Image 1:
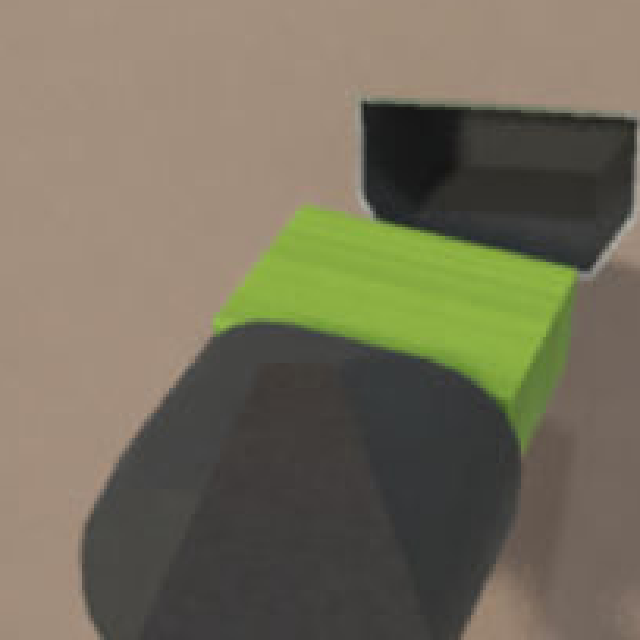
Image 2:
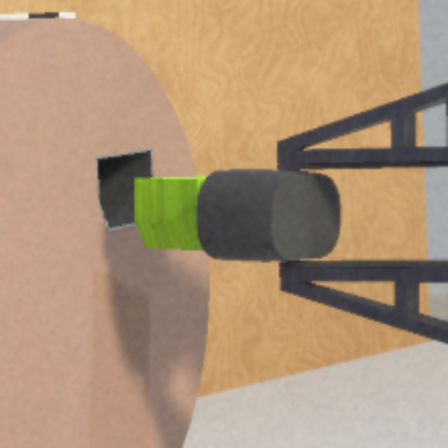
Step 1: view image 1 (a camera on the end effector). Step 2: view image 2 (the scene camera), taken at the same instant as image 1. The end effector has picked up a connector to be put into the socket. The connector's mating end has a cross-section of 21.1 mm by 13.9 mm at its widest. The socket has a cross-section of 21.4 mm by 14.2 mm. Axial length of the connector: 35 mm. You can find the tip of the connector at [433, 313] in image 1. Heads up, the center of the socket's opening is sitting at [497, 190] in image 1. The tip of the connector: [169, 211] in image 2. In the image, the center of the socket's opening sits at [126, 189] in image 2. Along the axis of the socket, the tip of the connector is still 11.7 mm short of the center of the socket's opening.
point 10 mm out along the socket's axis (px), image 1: [483, 256]
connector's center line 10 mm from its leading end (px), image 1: [387, 388]
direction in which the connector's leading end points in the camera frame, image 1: [0.29, -0.48, 0.83]
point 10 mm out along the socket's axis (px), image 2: [169, 189]
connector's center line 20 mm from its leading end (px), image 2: [247, 214]
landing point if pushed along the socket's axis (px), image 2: [118, 211]
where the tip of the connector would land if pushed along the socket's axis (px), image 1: [452, 232]
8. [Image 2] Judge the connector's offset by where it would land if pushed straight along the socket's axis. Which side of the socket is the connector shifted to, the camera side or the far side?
The camera side, 3 mm.
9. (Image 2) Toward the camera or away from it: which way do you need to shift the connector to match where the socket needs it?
Away
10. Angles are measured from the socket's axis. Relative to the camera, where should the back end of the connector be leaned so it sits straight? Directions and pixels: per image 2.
Away from the camera
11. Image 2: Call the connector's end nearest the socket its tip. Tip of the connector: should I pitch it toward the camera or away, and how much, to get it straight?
Toward, 11.2°
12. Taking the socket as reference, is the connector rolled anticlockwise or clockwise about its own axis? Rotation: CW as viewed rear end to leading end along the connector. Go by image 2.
clockwise
